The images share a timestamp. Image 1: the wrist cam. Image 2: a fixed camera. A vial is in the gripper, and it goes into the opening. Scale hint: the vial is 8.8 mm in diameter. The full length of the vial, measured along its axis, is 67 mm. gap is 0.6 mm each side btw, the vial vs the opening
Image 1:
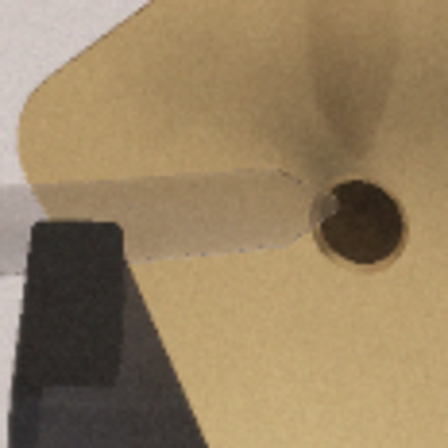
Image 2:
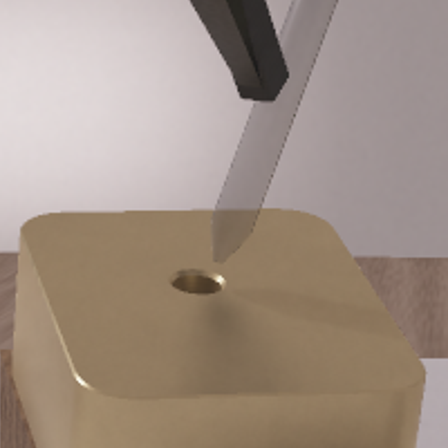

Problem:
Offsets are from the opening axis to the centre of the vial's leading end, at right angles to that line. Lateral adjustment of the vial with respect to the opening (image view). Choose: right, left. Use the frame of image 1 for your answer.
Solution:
Right
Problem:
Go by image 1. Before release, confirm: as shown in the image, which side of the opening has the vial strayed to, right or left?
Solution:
Left
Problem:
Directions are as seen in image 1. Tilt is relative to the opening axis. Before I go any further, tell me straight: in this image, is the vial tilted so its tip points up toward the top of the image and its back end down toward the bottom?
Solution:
No
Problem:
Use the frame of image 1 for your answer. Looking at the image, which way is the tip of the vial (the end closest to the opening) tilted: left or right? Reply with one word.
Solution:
right
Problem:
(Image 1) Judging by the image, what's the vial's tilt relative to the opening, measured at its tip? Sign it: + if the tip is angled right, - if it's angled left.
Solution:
34°
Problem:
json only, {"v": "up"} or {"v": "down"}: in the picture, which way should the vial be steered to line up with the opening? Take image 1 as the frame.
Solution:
{"v": "down"}
